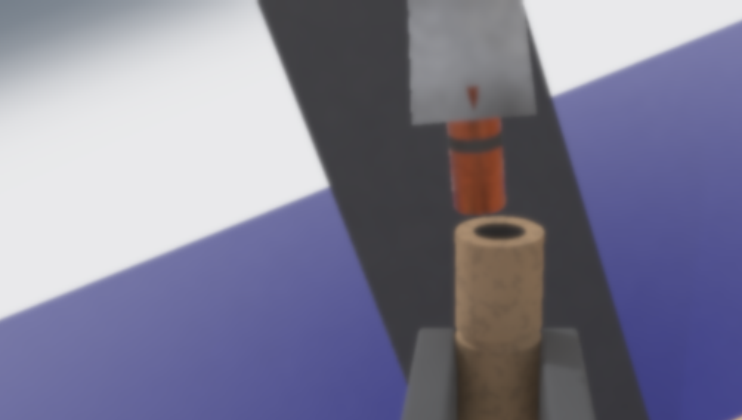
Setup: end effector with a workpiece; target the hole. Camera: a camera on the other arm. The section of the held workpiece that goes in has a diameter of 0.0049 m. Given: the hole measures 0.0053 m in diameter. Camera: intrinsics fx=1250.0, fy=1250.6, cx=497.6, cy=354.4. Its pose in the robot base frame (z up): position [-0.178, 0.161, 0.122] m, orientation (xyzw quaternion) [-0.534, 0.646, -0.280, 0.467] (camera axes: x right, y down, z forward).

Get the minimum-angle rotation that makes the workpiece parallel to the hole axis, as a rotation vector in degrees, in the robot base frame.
[4, 3, 1]
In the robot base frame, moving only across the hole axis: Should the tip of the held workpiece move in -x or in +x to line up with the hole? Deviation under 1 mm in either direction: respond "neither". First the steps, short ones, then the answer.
Move right ≈ 1.9 mm, along [0.01, -0.95, -0.31]
Move away from the camera ≈ 4.4 mm, along [1.00, 0.01, 0.00]
x: 1.9 × 0.01 + 4.4 × 1.0 = 4.4 mm
So: +x
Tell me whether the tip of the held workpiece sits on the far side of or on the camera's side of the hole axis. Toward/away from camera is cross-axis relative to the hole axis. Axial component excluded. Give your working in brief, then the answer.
Tip at (479, 205), hole at (499, 231)
Gap along the axis ≈ 4.1 mm
Pushed straight in, it lands at (479, 246)
Its miss has a component of 15.6 px towards the camera
Scale that way ≈ 3.55 px/mm
Offset = 15.6 / 3.55 = 4.4 mm
So: camera's side
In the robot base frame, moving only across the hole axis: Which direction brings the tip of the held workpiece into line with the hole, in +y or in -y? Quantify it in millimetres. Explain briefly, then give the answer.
Move right ≈ 1.9 mm, along [0.01, -0.95, -0.31]
Move away from the camera ≈ 4.4 mm, along [1.00, 0.01, 0.00]
y: 1.9 × -0.95 + 4.4 × 0.01 = -1.8 mm
So: 1.8 mm -y
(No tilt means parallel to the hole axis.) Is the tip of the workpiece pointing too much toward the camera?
No
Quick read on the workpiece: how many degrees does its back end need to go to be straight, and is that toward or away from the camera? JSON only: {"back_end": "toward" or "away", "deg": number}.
{"back_end": "away", "deg": 3}
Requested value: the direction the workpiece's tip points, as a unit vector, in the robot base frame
[0.05, 0.25, -0.97]
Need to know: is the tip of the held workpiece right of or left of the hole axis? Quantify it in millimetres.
1.9 mm left
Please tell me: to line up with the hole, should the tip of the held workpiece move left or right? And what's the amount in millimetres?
1.9 mm right
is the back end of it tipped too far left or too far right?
left
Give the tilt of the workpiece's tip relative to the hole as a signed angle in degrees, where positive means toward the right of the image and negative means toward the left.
+4°
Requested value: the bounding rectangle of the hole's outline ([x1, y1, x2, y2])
[473, 222, 526, 240]
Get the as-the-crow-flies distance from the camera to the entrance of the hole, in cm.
12.4 cm
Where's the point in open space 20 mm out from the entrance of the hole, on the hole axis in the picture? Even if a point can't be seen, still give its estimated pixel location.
(501, 25)
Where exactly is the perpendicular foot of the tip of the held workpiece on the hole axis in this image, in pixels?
(500, 191)
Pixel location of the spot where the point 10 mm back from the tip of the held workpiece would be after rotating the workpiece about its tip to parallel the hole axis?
(480, 100)
